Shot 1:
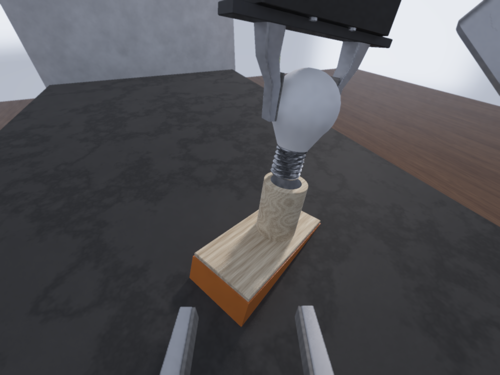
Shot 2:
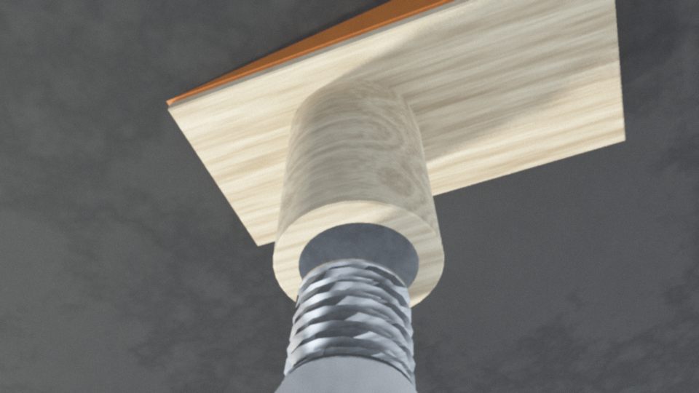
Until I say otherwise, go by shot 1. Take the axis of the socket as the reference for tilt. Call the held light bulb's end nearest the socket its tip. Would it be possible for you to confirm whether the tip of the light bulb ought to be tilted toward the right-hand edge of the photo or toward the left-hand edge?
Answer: It ought to be tilted toward the right-hand edge.
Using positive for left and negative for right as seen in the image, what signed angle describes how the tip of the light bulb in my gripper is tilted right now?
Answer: 3°
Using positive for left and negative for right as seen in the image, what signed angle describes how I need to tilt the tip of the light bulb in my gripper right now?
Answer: -3°
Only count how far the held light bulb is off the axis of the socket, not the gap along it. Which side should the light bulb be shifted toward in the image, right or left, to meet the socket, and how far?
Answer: Right, 2 mm
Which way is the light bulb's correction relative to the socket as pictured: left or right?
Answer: Right
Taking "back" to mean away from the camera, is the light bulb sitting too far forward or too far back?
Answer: too far back
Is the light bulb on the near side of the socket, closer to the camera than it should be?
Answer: No
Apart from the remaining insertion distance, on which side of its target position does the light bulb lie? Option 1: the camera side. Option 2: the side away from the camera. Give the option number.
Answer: 2
